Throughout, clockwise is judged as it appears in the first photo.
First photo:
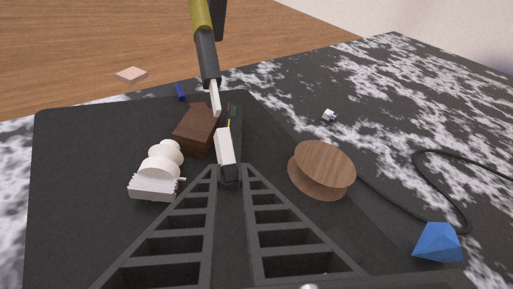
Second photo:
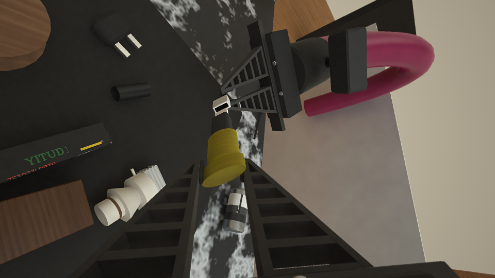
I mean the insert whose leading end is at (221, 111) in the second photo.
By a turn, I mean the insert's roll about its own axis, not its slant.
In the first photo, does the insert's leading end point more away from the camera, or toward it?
toward

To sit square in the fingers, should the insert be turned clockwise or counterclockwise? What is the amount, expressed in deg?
counterclockwise, 27°

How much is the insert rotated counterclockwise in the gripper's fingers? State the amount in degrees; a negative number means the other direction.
-27
